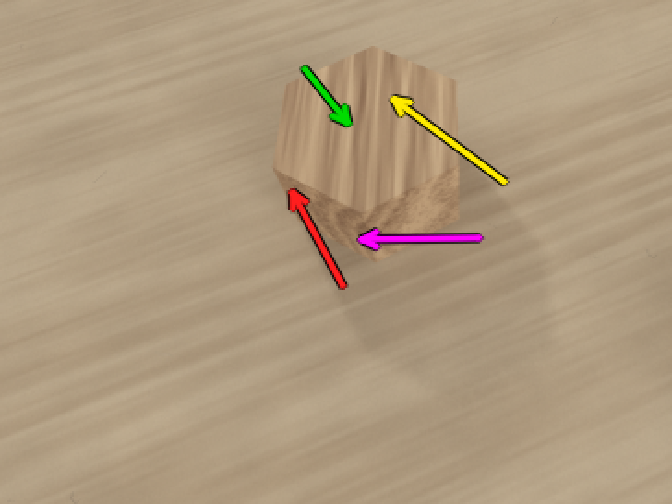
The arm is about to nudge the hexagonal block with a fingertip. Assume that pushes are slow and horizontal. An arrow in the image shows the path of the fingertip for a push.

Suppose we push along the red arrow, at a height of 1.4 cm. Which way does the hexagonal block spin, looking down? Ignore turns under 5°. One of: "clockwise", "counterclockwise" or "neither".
clockwise

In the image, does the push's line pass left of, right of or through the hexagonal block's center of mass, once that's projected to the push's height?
Left of it

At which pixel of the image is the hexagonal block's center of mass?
[374, 154]

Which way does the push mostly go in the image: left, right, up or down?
up
